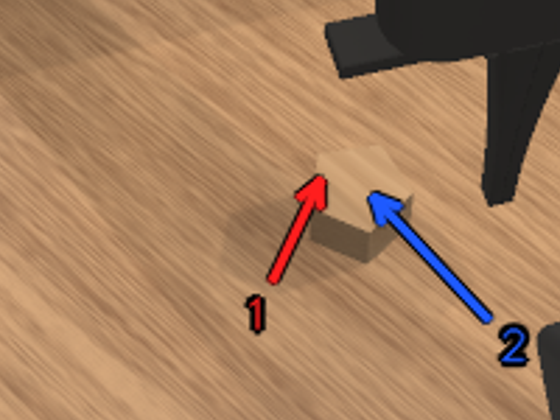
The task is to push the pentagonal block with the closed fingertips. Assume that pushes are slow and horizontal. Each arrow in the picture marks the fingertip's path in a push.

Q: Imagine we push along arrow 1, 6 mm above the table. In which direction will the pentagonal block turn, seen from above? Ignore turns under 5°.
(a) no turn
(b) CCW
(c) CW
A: c

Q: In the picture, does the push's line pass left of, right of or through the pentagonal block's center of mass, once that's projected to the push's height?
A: Left of it

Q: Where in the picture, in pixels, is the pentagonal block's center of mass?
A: [357, 202]

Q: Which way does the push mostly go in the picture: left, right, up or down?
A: up
